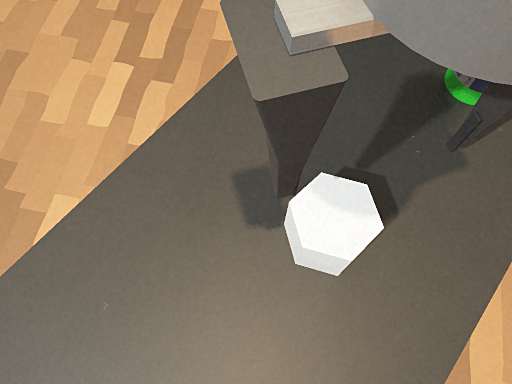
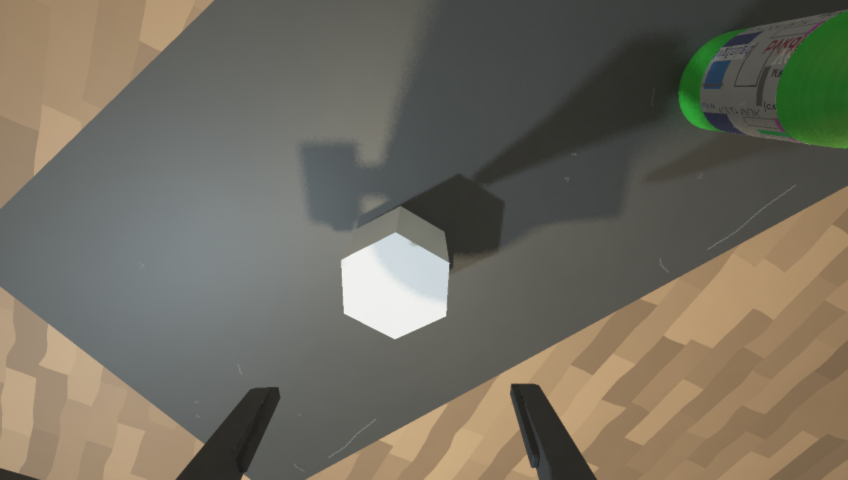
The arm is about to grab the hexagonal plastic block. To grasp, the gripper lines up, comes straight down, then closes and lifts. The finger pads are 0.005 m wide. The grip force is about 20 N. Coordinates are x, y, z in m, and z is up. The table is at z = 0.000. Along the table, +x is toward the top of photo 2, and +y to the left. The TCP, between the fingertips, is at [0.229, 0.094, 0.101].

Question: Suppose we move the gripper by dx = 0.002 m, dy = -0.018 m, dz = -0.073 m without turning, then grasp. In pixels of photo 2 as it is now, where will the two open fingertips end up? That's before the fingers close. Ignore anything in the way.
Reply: [367, 277] and [514, 275]

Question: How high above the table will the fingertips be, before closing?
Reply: 0.028 m

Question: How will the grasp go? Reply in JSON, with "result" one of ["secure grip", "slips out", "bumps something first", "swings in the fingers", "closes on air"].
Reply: {"result": "bumps something first"}
